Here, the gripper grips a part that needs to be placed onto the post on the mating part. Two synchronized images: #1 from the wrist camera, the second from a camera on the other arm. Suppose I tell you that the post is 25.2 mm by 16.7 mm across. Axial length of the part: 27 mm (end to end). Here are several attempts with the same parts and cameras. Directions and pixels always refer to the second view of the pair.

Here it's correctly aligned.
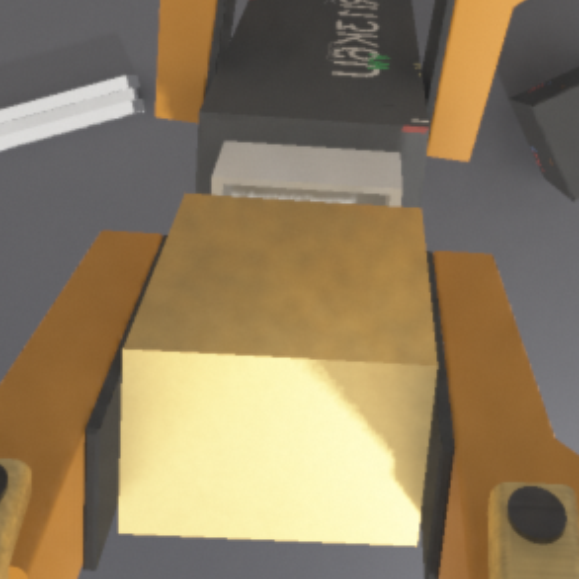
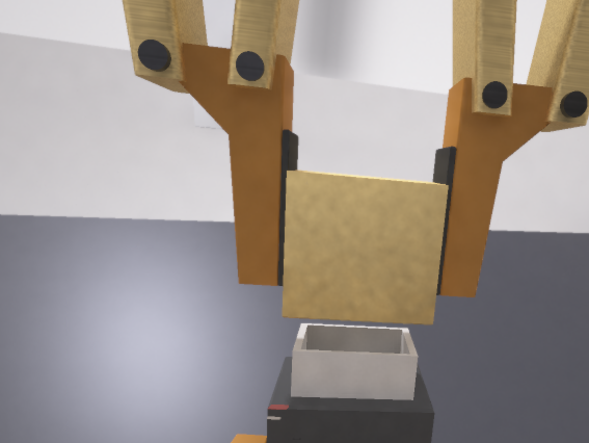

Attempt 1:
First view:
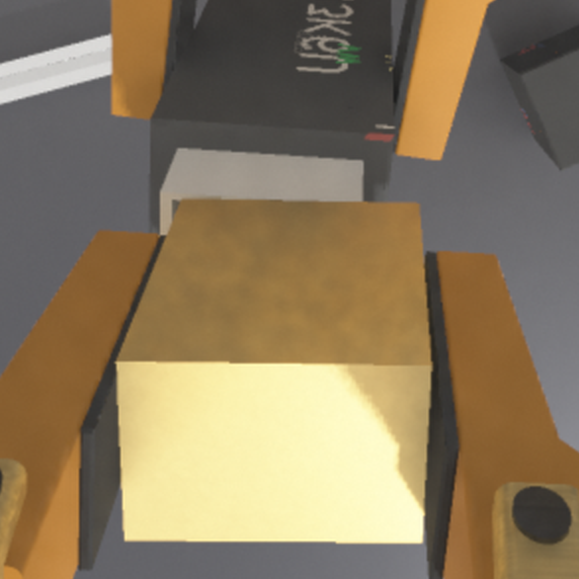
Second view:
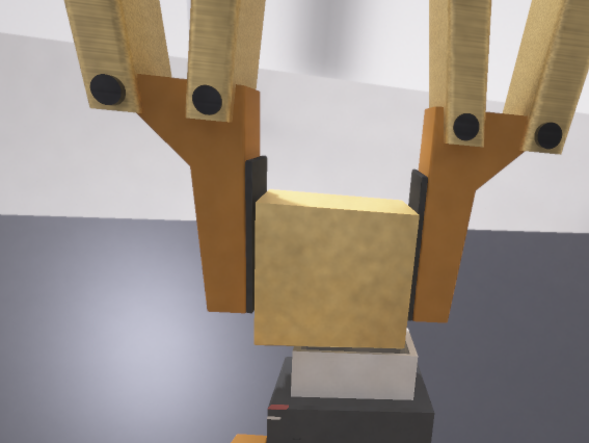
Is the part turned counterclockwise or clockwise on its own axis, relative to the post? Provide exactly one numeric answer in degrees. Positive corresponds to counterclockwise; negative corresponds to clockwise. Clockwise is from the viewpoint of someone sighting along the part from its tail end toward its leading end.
3.1
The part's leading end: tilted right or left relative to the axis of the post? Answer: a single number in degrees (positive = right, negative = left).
-0.3
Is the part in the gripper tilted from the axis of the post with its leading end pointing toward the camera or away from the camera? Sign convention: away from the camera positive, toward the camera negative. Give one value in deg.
3.4
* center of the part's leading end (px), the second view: [330, 326]
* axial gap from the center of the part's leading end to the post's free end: 2.3 mm

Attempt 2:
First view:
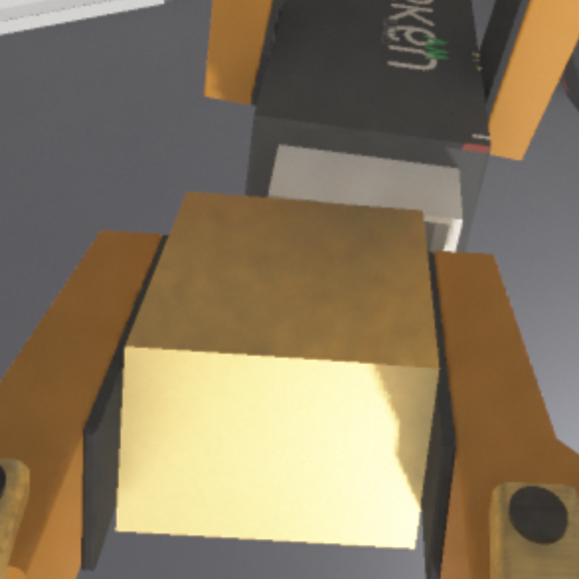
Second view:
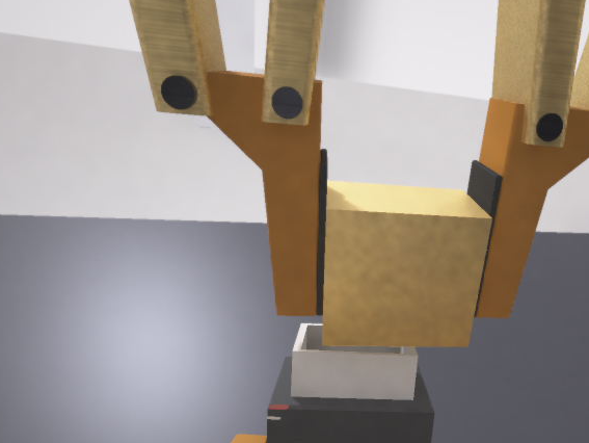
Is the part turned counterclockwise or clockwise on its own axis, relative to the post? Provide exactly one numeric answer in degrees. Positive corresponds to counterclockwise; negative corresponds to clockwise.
2.7
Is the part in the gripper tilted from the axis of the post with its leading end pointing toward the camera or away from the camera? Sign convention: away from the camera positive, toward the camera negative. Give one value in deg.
11.2
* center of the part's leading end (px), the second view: [390, 320]
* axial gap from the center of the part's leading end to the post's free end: 4.7 mm

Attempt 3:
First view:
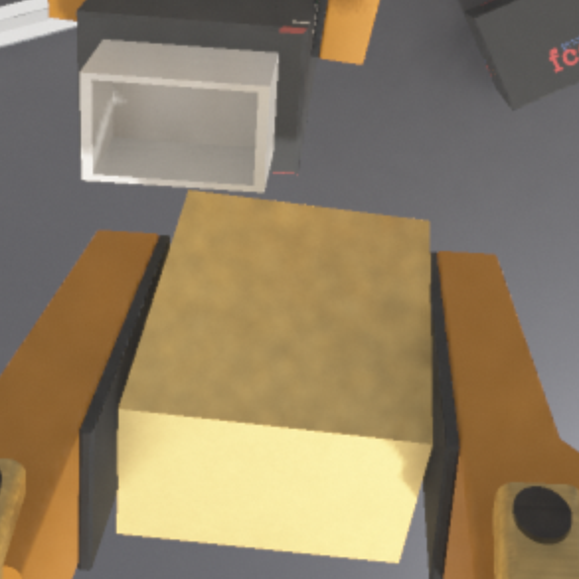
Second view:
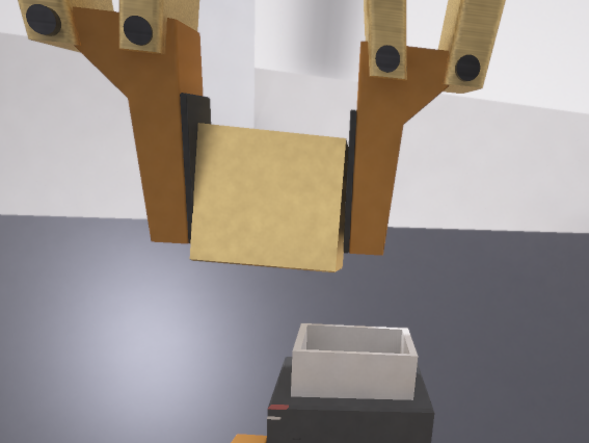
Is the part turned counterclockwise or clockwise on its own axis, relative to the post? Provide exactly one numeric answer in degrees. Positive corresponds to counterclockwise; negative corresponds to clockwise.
-3.6
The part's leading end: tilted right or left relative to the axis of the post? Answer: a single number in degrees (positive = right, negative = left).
-1.6
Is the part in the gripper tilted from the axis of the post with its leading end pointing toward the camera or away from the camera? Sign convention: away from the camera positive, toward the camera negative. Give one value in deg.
-9.7
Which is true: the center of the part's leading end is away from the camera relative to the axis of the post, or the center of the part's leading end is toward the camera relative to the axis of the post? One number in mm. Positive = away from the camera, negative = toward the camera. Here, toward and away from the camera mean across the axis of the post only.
9.8
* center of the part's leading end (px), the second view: [274, 265]
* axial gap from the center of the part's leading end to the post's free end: 13.4 mm

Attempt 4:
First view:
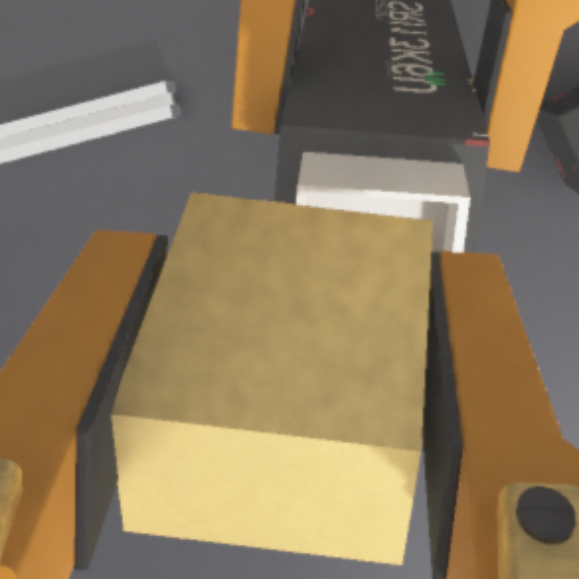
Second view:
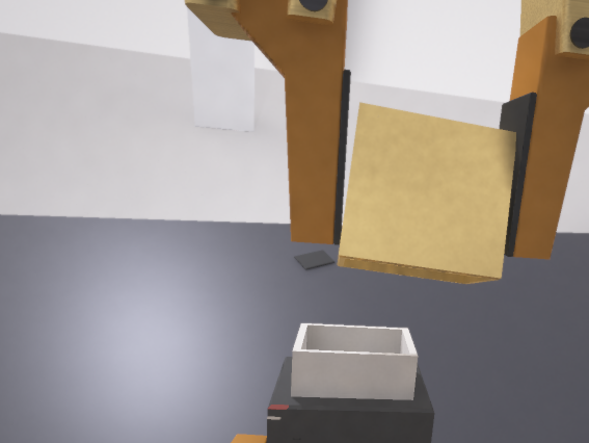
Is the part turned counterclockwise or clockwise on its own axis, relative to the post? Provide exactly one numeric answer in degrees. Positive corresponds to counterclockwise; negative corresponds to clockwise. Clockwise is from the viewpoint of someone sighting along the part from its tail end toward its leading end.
0.6
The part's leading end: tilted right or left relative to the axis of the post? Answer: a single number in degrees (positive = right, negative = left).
-2.7
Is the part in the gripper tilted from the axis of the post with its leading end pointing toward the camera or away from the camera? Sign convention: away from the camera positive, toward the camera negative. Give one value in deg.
-17.1
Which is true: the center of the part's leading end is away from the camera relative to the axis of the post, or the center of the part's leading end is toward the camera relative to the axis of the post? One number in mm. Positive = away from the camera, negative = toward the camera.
-6.9
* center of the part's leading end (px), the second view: [411, 272]
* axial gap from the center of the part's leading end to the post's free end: 17.3 mm

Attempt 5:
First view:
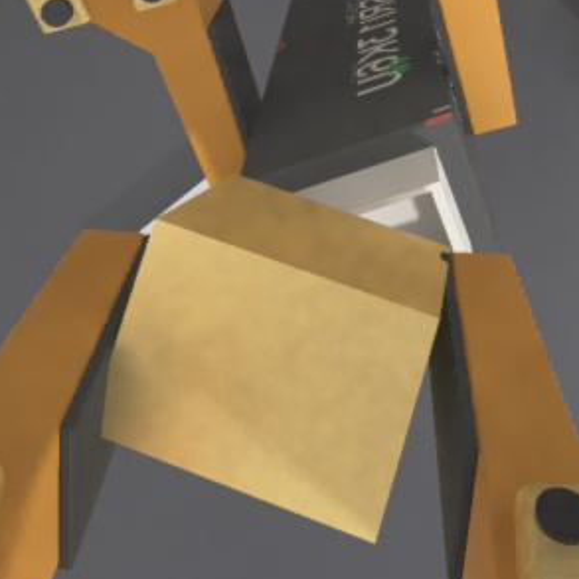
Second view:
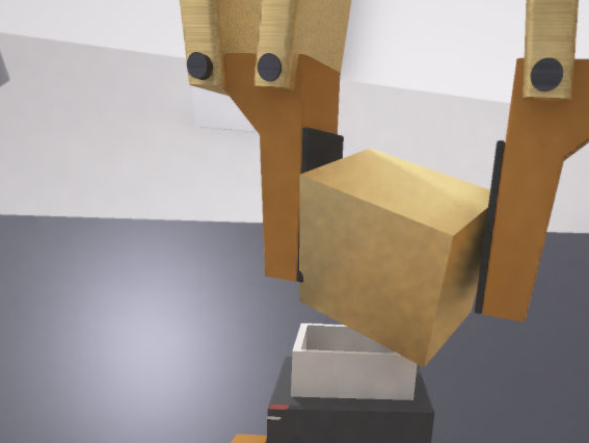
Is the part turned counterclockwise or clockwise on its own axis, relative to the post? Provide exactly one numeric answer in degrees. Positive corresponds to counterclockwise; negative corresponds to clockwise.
-35.4
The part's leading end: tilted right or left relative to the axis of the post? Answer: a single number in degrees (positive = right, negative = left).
-1.8
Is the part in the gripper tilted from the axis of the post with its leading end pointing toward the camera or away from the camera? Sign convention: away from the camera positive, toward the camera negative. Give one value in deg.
21.4
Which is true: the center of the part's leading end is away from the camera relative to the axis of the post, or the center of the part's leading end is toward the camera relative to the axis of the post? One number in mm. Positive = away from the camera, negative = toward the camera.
-4.0
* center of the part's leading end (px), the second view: [387, 307]
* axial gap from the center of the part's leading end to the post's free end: 8.8 mm
